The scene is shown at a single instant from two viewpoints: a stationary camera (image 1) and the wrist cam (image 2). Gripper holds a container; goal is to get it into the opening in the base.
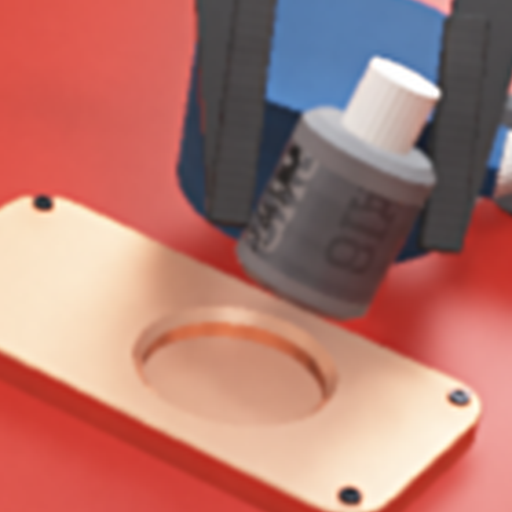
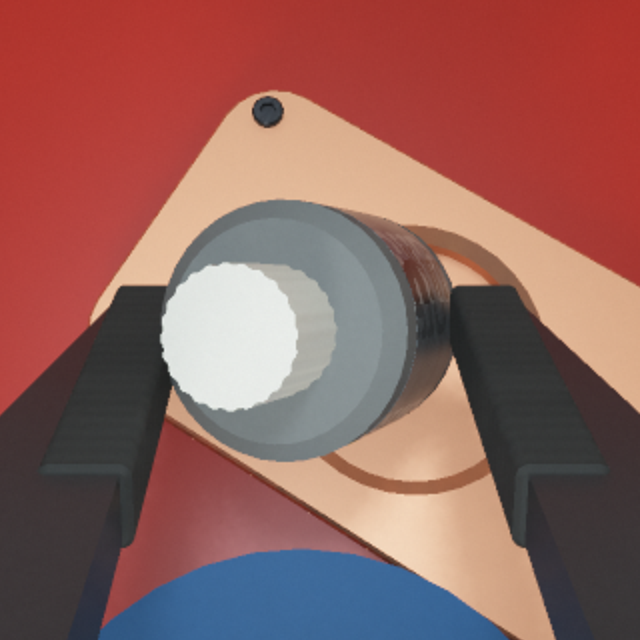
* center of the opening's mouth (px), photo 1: (235, 365)
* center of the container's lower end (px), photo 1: (296, 289)
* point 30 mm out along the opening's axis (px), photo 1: (259, 226)
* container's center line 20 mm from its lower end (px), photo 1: (346, 192)
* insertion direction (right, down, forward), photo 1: [-0.14, 0.83, 0.54]
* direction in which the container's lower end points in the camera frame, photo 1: [-0.44, 0.86, 0.26]
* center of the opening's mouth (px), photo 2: (411, 354)
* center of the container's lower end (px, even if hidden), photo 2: (356, 319)
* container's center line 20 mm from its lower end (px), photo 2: (307, 325)
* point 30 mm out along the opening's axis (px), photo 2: (435, 301)
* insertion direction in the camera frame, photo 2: [0.00, 0.33, 0.94]
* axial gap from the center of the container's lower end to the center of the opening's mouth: 18.3 mm
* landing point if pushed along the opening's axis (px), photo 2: (350, 350)
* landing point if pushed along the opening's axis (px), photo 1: (281, 372)
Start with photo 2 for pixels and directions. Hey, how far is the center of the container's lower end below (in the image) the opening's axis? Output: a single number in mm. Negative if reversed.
-0.7
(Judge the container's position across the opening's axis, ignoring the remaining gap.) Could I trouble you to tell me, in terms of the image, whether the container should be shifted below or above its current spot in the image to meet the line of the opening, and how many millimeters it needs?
Below, 0.7 mm
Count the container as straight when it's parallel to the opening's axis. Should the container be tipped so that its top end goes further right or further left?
right
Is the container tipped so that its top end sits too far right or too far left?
left
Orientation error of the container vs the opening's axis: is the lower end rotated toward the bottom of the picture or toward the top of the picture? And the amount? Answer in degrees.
15° up
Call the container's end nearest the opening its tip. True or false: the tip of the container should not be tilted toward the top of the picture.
True
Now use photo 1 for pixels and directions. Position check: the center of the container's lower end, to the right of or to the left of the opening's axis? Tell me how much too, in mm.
8.5 mm right
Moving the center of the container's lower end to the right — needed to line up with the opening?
no
